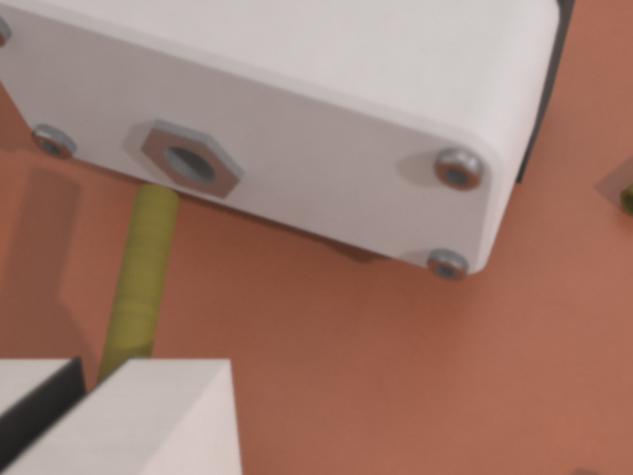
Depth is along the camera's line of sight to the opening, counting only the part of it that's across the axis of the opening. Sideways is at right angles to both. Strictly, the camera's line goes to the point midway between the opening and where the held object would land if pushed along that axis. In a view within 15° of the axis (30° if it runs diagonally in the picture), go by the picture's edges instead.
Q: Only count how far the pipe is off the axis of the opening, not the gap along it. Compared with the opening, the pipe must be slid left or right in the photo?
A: Right
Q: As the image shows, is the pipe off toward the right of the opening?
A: No
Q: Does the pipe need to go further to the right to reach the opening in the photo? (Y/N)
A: Y
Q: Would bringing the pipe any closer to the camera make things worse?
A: No
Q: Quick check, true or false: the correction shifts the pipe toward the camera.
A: True
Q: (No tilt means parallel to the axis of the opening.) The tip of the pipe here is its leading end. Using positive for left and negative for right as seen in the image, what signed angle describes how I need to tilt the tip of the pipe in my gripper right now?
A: -15°
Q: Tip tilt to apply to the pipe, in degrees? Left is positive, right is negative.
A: -15°
